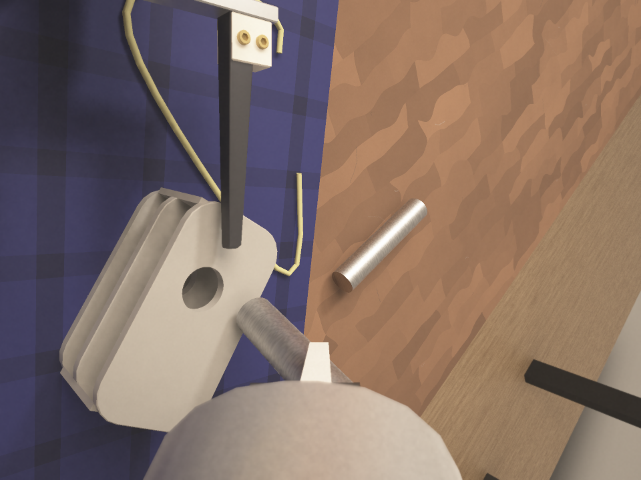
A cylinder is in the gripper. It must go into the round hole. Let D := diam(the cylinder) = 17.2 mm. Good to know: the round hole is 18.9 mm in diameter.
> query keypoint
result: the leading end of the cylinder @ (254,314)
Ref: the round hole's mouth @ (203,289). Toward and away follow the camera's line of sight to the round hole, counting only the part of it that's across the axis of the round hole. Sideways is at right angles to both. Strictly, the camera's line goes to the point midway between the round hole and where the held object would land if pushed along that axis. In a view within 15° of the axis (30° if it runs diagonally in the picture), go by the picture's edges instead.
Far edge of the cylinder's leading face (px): (266,320)
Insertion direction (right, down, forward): [-0.69, -0.19, 0.70]
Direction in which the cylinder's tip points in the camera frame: [-0.59, -0.40, 0.71]
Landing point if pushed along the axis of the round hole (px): (247,311)
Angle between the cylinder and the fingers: 39°
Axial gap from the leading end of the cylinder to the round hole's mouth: 4.8 mm
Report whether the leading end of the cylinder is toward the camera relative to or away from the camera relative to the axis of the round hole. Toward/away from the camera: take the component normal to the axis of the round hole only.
Away
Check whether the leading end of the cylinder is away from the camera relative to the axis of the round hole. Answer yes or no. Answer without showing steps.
Yes
